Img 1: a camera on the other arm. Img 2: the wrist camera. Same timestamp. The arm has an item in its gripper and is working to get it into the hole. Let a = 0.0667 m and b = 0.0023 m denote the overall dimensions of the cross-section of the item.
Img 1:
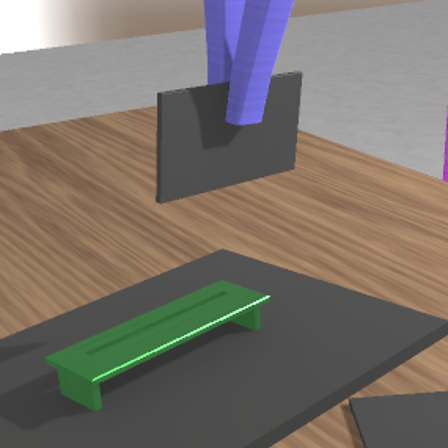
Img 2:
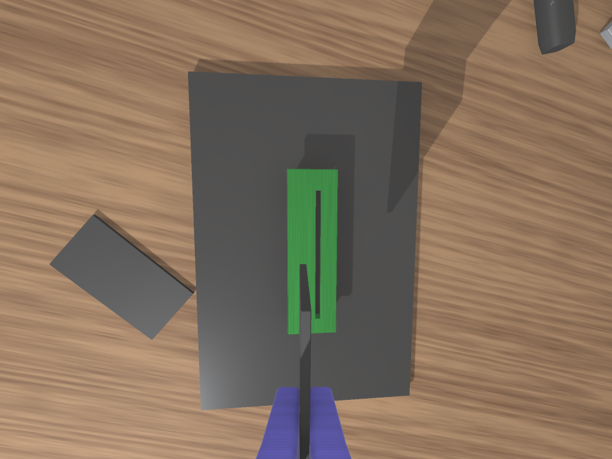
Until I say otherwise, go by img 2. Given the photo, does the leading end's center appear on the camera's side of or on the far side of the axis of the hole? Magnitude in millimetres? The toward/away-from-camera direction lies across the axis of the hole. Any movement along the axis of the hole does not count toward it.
21 mm to the far side
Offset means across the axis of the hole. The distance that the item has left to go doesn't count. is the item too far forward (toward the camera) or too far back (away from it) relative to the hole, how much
too far back, 21 mm
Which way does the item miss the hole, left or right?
left
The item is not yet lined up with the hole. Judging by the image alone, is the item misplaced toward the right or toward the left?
Toward the left
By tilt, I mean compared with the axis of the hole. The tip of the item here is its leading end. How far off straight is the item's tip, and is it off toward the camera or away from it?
2.1°, toward the camera
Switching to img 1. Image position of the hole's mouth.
(161, 321)
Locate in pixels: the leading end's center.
(229, 184)
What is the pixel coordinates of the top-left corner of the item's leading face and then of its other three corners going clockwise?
(157, 202), (288, 168), (293, 169), (161, 203)
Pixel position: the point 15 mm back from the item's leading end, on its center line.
(231, 142)
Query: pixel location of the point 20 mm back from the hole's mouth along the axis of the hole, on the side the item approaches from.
(156, 270)
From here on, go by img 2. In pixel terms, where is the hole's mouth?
(318, 256)
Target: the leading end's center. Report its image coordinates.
(302, 354)
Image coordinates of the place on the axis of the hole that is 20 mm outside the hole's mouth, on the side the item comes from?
(324, 264)
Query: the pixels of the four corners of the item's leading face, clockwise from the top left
(299, 265), (306, 265), (304, 434), (298, 434)
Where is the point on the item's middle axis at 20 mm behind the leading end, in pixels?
(303, 396)
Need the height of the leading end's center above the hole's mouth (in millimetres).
47
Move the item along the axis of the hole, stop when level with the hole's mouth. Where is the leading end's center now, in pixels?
(294, 306)
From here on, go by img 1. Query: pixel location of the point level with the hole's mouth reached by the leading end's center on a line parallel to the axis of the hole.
(235, 306)
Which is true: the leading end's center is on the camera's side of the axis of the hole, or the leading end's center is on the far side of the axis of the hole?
far side
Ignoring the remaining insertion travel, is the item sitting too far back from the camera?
Yes.
